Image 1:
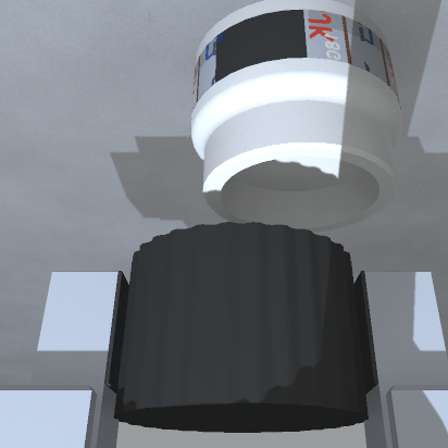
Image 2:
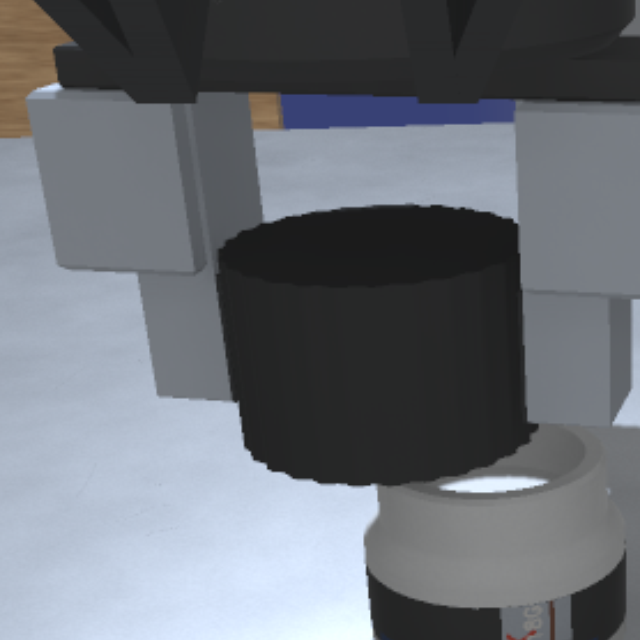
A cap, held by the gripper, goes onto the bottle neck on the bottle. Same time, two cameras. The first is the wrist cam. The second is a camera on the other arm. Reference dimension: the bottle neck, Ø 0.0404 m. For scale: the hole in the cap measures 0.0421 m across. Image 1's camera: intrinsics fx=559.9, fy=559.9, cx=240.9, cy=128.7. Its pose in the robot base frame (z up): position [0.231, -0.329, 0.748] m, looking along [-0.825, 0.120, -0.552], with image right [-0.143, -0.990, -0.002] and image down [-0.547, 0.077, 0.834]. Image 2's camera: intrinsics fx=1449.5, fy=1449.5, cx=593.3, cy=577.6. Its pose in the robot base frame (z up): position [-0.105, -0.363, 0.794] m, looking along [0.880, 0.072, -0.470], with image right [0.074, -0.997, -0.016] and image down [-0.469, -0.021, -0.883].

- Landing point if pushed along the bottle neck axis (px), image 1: (241, 225)

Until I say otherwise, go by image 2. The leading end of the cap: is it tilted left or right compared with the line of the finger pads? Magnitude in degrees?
0.2° right
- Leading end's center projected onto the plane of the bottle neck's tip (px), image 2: (397, 481)

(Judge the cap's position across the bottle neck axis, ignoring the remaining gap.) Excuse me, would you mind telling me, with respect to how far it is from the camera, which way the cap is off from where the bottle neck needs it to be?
Too near the camera

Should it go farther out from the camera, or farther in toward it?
Farther out from the camera, 9.8 mm.
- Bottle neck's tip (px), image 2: (490, 452)
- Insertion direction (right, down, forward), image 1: [0.00, -0.83, 0.55]
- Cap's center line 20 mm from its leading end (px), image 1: (241, 362)
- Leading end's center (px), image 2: (392, 426)
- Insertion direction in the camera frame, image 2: [0.02, 0.88, 0.47]
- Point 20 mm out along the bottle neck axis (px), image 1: (304, 291)

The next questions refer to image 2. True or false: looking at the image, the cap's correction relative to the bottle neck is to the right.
True
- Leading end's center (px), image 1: (241, 266)
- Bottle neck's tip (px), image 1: (299, 196)
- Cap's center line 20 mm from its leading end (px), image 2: (382, 307)

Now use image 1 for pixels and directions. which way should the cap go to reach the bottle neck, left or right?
right

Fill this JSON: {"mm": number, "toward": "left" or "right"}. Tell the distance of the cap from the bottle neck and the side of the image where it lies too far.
{"mm": 12.8, "toward": "left"}

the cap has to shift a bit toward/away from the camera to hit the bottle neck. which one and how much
toward, 13.9 mm

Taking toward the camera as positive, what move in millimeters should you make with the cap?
13.9 mm
